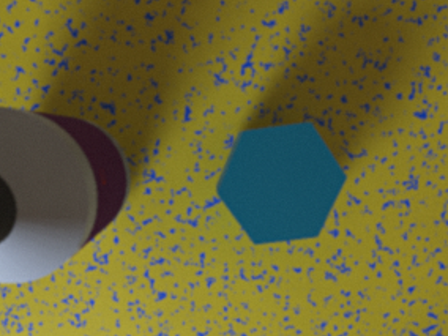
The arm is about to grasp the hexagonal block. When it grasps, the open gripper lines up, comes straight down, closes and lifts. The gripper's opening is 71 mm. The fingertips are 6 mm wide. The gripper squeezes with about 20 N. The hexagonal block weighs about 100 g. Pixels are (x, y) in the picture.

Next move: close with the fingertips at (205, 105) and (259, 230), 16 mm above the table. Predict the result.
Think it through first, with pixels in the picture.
Way in: a finger hits the hexagonal block at (274, 242).
Answer: A finger hits the hexagonal block on the way in.
